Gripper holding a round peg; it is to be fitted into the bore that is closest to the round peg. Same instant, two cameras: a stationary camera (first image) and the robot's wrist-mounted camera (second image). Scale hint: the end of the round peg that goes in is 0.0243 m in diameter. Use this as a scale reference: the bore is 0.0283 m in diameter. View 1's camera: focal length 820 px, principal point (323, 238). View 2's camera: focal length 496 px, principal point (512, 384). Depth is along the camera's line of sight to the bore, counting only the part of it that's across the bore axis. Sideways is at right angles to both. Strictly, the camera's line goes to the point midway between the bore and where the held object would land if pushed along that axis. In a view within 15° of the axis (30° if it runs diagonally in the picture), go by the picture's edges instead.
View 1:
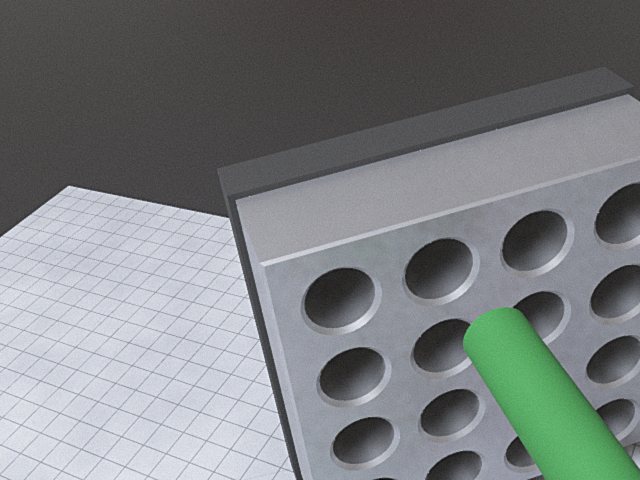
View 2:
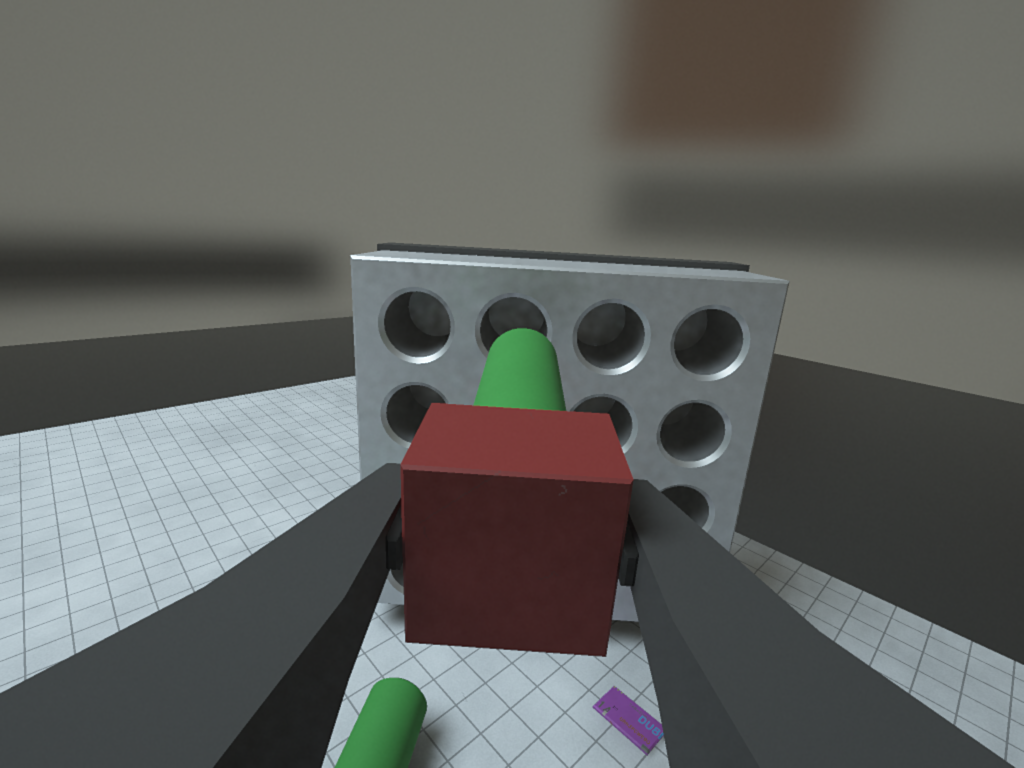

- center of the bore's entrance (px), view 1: (441, 272)
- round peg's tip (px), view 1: (492, 330)
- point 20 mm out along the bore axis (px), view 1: (462, 302)
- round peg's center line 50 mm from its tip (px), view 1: (564, 434)
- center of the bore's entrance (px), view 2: (513, 331)
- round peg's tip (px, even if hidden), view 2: (522, 361)
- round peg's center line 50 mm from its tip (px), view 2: (519, 417)
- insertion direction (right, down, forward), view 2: [0.04, -0.30, 0.95]
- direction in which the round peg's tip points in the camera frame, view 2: [0.04, -0.33, 0.94]
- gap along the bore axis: 35.3 mm
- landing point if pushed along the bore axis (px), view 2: (523, 339)
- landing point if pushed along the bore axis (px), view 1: (452, 274)

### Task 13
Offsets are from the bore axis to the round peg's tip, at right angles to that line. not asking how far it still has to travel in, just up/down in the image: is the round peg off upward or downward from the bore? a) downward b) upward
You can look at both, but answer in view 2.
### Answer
a

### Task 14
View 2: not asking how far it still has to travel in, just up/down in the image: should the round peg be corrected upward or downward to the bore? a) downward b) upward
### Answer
b

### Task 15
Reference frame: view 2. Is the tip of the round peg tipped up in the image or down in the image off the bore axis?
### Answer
up

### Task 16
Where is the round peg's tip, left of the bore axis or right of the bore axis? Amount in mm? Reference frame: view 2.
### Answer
right, 4.4 mm

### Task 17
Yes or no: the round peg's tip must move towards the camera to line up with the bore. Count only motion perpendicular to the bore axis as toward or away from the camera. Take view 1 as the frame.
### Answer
yes

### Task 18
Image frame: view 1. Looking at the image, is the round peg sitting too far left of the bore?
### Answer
No

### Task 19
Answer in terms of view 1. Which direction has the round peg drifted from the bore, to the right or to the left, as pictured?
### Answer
It has drifted to the right.
